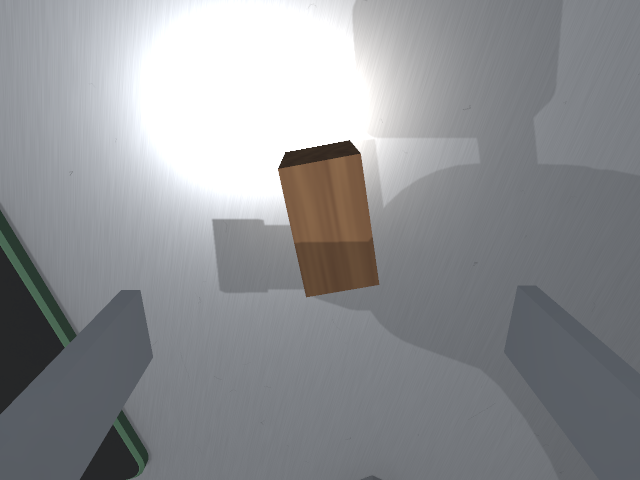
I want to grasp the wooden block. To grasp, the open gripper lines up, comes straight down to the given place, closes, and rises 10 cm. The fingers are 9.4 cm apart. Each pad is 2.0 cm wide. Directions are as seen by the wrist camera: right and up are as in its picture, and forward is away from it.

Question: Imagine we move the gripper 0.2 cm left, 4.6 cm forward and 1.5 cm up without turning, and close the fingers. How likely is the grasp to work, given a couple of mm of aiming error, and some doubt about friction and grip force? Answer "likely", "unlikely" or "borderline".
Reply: likely

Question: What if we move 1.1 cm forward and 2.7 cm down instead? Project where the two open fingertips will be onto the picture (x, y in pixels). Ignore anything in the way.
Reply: (164, 409) and (491, 404)

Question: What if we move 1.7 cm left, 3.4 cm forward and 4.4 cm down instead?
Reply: (141, 431) and (412, 426)

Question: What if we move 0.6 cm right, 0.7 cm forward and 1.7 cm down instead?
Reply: (181, 382) and (520, 377)

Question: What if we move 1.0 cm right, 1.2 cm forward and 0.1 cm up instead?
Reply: (202, 310) and (525, 306)
